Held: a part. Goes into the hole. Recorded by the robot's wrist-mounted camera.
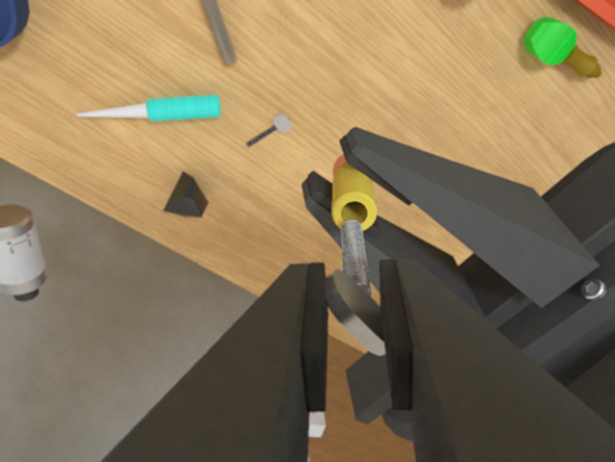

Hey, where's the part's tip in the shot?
(351, 229)

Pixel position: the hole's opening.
(354, 213)

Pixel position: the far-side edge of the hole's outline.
(355, 225)

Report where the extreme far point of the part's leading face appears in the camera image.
(352, 238)

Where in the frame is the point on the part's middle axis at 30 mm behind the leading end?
(360, 322)

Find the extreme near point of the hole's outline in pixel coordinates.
(353, 201)

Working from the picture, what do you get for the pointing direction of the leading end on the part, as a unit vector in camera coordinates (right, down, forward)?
[0.04, -0.41, 0.91]

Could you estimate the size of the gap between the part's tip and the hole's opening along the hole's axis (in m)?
0.0025 m

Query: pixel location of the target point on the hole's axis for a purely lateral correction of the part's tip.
(354, 219)

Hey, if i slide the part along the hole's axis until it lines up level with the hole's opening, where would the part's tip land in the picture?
(351, 223)

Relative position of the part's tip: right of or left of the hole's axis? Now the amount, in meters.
Left, 0.0007 m

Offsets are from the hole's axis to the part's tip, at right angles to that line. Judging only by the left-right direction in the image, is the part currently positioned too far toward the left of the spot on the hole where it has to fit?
Yes

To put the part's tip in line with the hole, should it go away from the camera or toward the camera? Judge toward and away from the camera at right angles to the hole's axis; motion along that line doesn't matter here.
Toward

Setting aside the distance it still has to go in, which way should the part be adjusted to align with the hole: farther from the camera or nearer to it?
Nearer

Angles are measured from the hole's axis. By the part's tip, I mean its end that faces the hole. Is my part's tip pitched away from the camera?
Yes.

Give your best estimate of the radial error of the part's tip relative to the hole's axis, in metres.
0.0021 m
